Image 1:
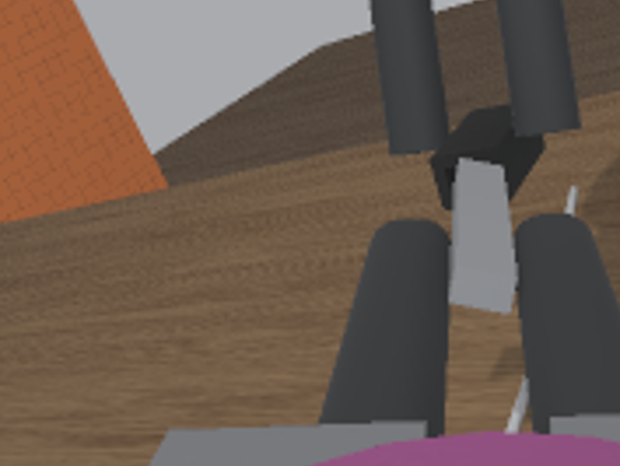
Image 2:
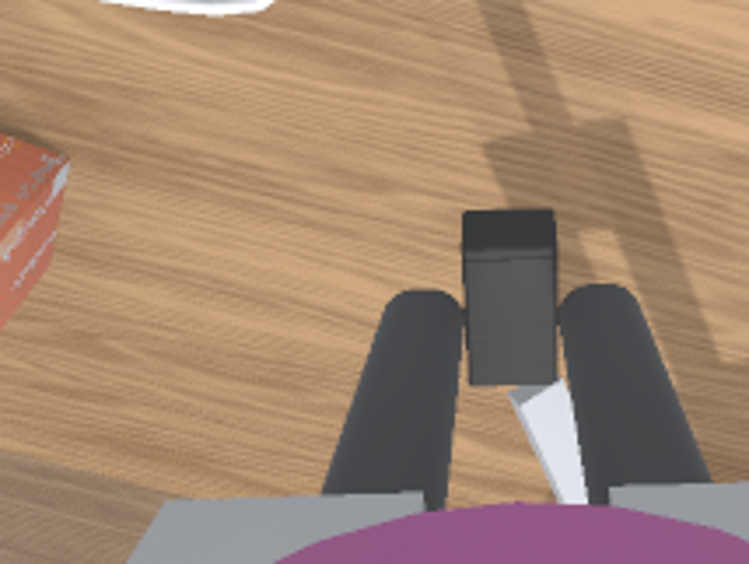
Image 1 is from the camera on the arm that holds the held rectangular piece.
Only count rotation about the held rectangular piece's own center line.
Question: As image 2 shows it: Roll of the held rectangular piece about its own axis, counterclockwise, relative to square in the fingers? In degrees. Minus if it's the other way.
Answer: 13
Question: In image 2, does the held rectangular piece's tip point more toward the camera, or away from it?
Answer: Toward
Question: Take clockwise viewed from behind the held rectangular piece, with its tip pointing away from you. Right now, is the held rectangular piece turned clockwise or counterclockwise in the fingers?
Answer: Clockwise
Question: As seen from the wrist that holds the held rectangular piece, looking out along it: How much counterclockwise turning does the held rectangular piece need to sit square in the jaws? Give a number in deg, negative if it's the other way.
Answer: 13
